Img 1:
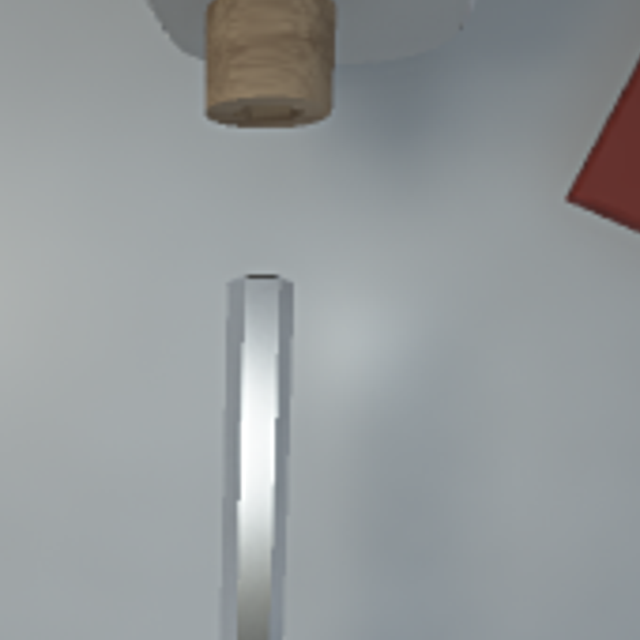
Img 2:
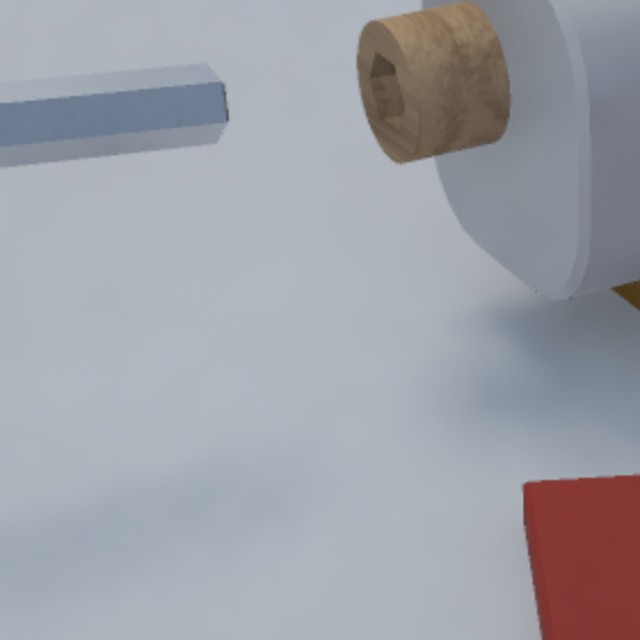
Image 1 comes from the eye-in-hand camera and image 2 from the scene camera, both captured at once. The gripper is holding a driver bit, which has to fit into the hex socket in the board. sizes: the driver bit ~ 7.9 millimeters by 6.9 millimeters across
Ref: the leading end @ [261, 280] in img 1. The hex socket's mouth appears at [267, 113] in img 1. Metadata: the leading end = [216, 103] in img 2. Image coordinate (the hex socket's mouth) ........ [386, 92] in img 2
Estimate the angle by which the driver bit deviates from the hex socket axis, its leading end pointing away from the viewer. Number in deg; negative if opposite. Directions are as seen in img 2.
3
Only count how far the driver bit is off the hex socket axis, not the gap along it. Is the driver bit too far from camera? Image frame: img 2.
No
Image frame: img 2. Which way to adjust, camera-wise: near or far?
Far.
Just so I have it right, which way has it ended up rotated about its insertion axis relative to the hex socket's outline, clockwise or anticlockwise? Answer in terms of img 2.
Clockwise
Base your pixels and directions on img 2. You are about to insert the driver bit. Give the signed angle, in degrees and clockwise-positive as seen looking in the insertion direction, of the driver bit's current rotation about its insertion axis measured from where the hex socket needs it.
+9°
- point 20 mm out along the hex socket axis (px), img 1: [262, 293]
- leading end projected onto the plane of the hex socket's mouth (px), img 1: [266, 107]
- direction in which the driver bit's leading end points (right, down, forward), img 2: [0.87, -0.19, 0.45]
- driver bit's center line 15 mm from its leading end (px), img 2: [71, 118]
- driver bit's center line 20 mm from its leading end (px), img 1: [256, 449]
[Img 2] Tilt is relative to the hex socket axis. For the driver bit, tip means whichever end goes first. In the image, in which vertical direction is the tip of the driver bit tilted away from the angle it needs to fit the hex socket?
Down
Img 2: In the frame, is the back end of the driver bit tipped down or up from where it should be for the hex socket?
up
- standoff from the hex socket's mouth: 18.6 mm
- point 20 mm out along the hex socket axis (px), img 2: [205, 132]
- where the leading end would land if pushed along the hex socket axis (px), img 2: [385, 66]
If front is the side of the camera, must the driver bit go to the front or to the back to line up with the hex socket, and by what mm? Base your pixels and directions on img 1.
To the back, 2.8 mm.
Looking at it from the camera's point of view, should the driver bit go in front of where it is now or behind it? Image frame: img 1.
behind
